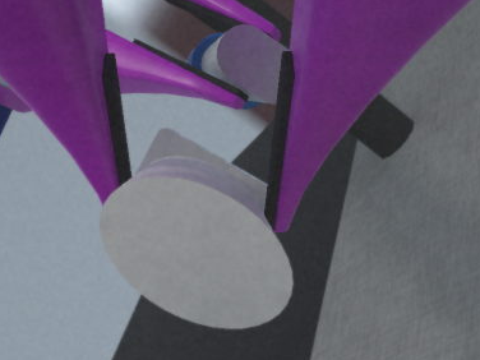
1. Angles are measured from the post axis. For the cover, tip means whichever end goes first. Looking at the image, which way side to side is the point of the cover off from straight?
Right

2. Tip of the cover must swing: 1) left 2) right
1

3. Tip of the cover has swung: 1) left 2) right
2

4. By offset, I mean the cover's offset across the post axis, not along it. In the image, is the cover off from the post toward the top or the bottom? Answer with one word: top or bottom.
bottom

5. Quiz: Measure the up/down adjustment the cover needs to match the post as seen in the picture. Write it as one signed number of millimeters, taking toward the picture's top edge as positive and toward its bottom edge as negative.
+24 mm

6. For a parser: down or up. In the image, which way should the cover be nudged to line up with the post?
up

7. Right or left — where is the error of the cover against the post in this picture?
Left

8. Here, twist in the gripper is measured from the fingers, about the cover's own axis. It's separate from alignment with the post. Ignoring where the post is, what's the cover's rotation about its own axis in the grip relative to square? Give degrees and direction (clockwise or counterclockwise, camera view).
30° clockwise

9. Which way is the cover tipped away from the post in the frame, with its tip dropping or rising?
dropping

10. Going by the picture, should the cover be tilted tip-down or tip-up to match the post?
tip-up

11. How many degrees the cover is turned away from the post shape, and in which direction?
3° counterclockwise

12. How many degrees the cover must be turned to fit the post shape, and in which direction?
3° clockwise

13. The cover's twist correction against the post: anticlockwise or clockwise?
The twist correction is clockwise.
